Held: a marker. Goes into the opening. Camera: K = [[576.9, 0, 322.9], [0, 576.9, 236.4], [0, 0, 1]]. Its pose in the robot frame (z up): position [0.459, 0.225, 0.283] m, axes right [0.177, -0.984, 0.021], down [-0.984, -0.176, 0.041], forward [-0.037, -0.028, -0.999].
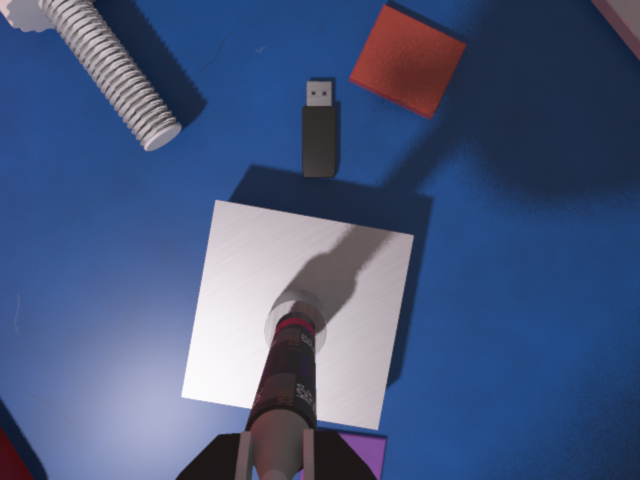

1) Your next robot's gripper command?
It's lined up and straight, so slide it straight in.
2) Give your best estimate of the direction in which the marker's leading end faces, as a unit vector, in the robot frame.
[0.01, 0.00, -1.00]
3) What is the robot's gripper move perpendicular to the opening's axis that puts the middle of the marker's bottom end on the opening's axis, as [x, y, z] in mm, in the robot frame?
[-0.1, 0.0, 0.0]
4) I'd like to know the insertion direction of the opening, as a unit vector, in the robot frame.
[0.00, 0.00, -1.00]
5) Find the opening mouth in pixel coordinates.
(295, 331)
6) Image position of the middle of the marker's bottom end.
(294, 337)
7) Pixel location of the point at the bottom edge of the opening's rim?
(295, 351)
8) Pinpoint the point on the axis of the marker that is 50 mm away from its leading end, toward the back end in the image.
(288, 379)
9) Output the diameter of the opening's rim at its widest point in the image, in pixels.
41 px
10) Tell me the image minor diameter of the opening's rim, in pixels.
40 px
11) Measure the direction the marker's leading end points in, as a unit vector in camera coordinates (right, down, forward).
[-0.02, -0.05, 1.00]
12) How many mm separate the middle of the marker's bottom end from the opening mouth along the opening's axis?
Unclear when looking along the axis: about 7 to 30 mm. A side view would settle it.
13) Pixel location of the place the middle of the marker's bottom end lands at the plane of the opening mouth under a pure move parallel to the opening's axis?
(295, 331)
